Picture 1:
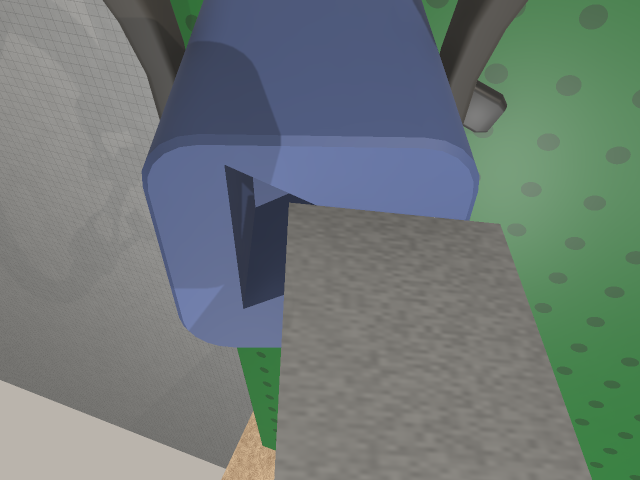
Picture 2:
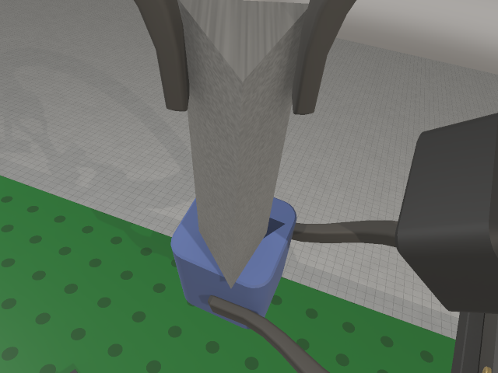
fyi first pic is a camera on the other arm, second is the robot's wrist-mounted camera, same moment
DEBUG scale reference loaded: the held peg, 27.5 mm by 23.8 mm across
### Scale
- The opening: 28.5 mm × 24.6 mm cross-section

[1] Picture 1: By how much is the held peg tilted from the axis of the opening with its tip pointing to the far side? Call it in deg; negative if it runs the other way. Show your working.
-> If it were straight, the held peg would be seen about 48° from end-on
It's seen about 47° from end-on
Its rear end leans 48 - 47 = 1° to the near side, so its tip points to the far side
Answer: 1
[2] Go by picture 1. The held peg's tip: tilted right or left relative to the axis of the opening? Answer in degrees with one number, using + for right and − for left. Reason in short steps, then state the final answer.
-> Tip at (383,255)
20 mm back along its center line: (399,387)
If it were straight, that would be at (398,390)
The difference has a component of 0.8 px right
At about 9.06 px/mm, that's 0.8 / 9.06 = 0.1 mm
Its rear end leans asin(0.1 / 20) = 0° that way
Answer: 0
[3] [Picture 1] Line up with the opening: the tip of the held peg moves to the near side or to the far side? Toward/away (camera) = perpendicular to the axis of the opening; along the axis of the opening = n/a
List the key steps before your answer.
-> Picture 1: tip at (383,255), opening at (295,247)
Picture 2: tip at (232,250), opening at (246,227)
Let g be the gap along the axis, d the offset away from picture 1's camera, and s the offset to the right in picture 1
s ≈ 12.0 mm
In picture 1 it looks 0.7 mm out along the axis: 0.73 g + 0.67 d - 0.07 s = 0.7
In picture 2 it looks -5.0 mm across the axis (right is positive): -0.96 d - 0.29 s = -5.0
Solving: g = 0.7 mm, d = 1.6 mm
Answer: Near side
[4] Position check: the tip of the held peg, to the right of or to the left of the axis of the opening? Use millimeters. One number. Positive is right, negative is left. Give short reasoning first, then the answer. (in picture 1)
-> Tip at (383,255), opening at (295,247)
Gap along the axis ≈ 0.7 mm
Pushed straight in, it lands at (382,252)
Its miss has a component of 87.1 px right
Scale that way ≈ 7.28 px/mm
Offset = 87.1 / 7.28 = 12.0 mm
Answer: 12.0
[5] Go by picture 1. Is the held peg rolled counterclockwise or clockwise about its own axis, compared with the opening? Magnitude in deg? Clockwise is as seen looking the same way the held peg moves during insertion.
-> Counterclockwise, 23 deg
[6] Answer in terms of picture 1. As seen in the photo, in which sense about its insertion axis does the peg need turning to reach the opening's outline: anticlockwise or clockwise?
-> clockwise
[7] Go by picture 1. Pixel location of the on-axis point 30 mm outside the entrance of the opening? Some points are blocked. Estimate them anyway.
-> (286,473)
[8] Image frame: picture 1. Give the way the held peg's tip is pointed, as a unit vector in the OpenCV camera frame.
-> [-0.01, -0.69, 0.72]
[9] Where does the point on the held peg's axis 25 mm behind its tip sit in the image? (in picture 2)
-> (233,219)
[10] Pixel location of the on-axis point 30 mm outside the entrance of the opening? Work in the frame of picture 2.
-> (248,186)
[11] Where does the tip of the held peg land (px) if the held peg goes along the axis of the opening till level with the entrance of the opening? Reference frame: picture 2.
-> (232,250)
